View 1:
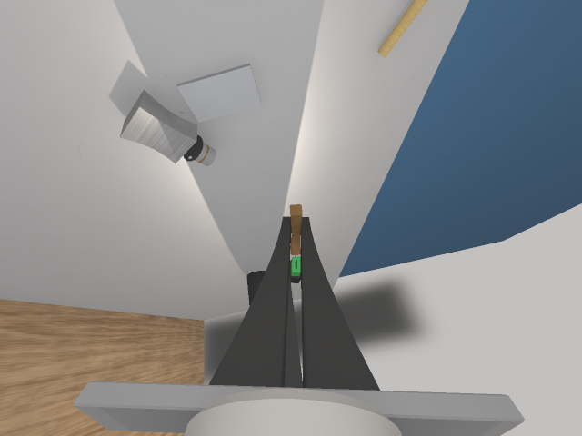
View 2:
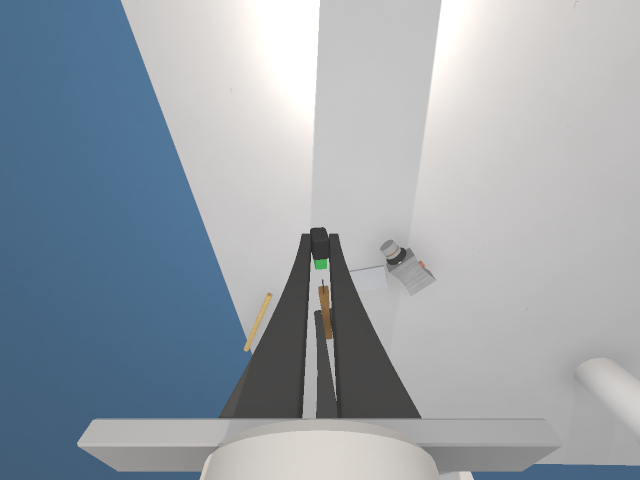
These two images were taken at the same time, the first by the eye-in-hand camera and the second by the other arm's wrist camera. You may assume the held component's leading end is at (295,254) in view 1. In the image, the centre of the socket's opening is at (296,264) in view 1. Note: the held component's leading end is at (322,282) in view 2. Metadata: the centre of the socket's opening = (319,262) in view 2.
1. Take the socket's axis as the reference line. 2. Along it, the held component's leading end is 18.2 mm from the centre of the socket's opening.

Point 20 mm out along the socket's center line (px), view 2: (319,284)
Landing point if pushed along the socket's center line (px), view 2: (322,262)
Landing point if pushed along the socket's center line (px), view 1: (293,263)
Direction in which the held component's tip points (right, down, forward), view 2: [-0.08, -0.86, -0.50]

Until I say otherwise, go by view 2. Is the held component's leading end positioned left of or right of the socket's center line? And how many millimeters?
Right, 2.2 mm

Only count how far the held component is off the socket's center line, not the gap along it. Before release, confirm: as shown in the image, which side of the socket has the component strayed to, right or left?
Right
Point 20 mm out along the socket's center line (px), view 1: (298,253)

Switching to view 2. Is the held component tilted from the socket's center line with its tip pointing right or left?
Left

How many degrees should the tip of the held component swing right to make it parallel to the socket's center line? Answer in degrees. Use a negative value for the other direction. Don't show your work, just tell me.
4
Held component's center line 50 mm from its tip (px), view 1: (295,219)
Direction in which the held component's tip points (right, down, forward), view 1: [0.01, 0.62, 0.78]
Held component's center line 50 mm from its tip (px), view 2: (327,326)

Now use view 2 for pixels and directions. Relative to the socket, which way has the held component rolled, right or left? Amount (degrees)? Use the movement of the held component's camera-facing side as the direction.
Unclear from this view: somewhere between 30° left and 1° left. I'd look again from closer, or from another side.

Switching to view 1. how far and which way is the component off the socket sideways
2.3 mm left

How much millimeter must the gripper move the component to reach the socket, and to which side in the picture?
2.3 mm to the right
